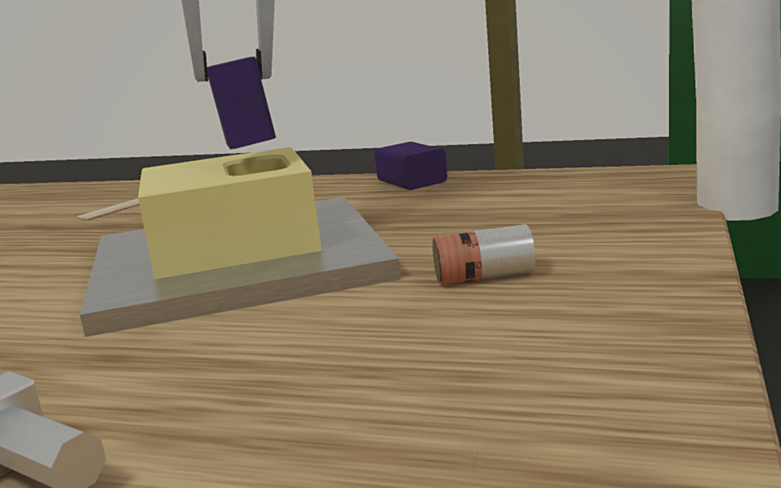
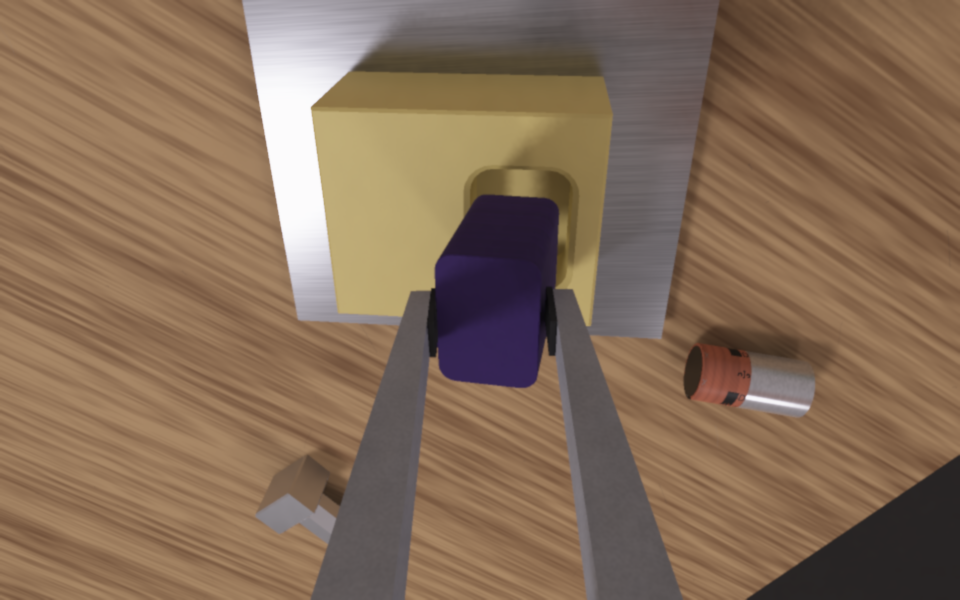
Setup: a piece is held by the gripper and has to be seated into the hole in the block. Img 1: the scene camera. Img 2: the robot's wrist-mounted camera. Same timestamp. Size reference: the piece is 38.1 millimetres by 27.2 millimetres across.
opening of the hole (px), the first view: (256, 164)
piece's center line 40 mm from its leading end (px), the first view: (232, 73)

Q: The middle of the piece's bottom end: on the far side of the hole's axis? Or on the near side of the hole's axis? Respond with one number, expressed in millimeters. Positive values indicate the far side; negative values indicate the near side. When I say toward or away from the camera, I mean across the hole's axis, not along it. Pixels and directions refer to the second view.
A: -0.5

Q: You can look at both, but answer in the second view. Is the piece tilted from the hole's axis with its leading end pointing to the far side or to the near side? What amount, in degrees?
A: far side, 3°
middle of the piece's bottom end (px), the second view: (514, 252)
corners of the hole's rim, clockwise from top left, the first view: (225, 161), (279, 153), (289, 167), (230, 176)
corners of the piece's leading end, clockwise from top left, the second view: (472, 193), (560, 198), (554, 309), (473, 301)
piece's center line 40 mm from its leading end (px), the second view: (491, 312)
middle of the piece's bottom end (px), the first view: (250, 141)
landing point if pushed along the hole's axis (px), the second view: (516, 233)
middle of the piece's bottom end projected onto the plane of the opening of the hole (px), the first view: (254, 164)
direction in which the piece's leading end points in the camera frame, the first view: [0.22, 0.94, 0.27]
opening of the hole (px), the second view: (519, 234)
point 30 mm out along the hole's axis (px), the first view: (248, 113)

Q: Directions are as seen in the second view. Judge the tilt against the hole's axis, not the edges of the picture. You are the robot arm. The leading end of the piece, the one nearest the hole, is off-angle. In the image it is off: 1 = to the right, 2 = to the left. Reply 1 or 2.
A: 1

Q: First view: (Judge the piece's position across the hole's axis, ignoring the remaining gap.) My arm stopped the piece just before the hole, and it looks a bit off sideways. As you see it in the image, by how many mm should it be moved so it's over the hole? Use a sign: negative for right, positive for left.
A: -1.0 mm

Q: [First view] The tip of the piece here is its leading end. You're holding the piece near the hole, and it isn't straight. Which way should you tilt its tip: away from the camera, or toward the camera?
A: away

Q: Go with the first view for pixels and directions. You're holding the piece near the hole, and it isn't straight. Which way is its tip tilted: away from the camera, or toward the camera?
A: toward
